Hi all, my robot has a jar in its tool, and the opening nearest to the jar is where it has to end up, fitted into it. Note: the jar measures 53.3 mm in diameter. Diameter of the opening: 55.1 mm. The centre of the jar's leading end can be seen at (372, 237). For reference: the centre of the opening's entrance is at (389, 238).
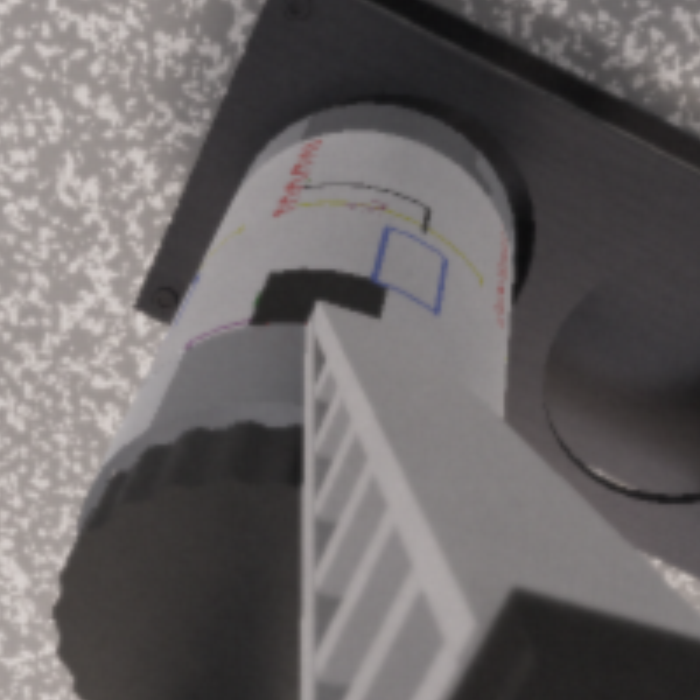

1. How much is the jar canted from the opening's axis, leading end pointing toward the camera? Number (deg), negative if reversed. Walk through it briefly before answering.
If it were straight, the jar would be seen about 20° from end-on
It's seen about 25° from end-on
Its back end leans 25 - 20 = 5° away from the camera, so its leading end points toward the camera
So: 5
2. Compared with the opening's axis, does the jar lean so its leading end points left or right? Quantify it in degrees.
right, 1°
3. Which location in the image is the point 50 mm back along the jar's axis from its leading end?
(337, 366)
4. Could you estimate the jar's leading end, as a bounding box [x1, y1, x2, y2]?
[245, 111, 502, 351]
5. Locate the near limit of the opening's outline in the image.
(420, 96)
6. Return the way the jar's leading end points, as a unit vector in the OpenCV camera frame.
[0.17, -0.56, 0.81]
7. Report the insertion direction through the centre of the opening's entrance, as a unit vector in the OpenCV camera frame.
[0.14, -0.49, 0.86]
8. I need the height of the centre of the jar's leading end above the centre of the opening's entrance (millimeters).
3.4 mm
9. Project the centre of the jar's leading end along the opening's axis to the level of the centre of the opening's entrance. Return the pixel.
(373, 231)
